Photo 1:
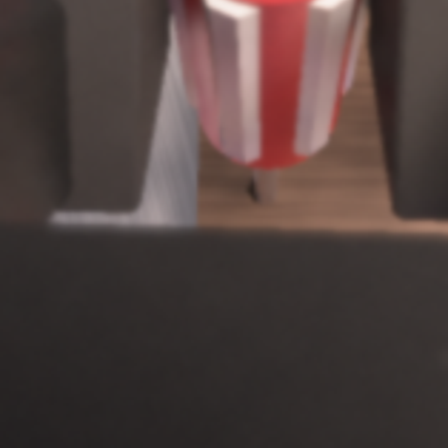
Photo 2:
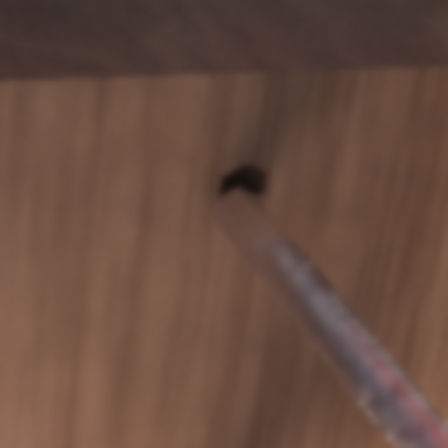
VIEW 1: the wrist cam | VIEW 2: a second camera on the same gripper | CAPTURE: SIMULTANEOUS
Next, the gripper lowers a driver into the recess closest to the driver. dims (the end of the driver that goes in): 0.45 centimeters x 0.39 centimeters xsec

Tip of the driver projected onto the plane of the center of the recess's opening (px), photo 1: (266, 196)
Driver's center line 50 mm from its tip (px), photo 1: (267, 128)
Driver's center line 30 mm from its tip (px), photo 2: (382, 387)
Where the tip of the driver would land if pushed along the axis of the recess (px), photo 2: (228, 199)
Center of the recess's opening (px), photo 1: (260, 189)
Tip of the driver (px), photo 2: (234, 206)
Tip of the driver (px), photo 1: (266, 195)
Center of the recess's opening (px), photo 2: (246, 187)
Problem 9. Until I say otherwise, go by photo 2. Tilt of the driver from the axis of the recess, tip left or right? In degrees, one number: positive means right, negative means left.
0
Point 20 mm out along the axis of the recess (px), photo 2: (340, 300)
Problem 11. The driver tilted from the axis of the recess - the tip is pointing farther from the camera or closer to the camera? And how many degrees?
0 degrees
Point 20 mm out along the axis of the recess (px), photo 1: (260, 165)
